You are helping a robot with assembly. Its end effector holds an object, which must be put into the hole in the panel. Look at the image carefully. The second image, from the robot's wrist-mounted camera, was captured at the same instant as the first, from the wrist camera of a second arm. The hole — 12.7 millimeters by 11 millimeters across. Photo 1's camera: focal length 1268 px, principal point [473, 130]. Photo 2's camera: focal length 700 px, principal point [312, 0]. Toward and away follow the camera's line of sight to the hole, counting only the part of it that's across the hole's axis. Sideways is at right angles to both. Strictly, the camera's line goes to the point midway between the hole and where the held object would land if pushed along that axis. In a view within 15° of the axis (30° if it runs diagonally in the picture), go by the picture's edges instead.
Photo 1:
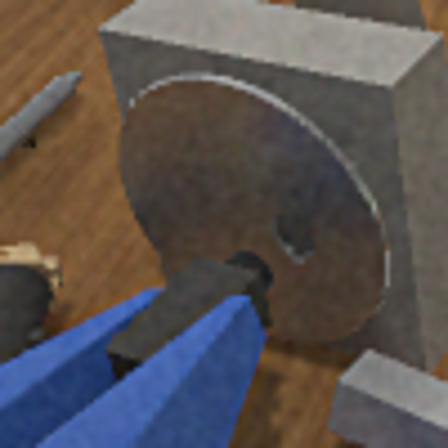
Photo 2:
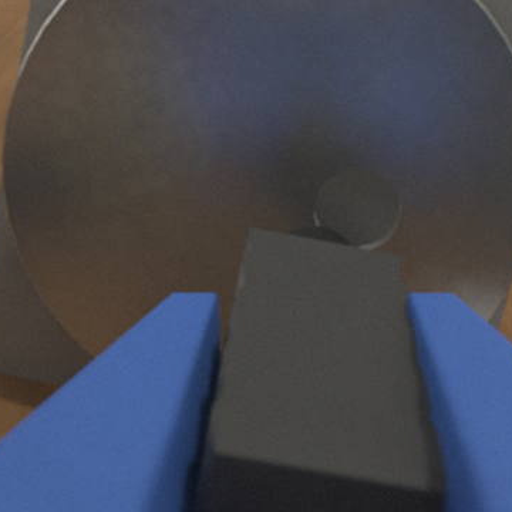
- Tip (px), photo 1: [252, 269]
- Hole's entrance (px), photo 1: [292, 235]
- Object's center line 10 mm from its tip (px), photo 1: [224, 299]
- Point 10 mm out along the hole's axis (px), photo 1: [265, 263]
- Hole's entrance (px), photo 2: [357, 210]
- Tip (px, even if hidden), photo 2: [312, 267]
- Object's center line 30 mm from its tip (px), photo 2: [312, 486]
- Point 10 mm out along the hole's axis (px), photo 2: [363, 249]
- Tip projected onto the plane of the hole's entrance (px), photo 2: [312, 231]
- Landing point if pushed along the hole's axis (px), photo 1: [276, 245]

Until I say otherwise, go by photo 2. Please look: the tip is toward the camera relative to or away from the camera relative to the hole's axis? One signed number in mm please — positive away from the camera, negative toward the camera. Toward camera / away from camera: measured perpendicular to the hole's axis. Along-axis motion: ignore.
2

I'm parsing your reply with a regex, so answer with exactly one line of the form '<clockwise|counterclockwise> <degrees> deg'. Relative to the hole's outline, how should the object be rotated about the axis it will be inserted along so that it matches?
clockwise 2 deg

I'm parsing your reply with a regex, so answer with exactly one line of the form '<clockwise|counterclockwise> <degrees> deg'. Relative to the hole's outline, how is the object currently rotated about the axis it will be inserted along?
counterclockwise 2 deg

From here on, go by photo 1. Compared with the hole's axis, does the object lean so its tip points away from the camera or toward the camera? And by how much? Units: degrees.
0 degrees
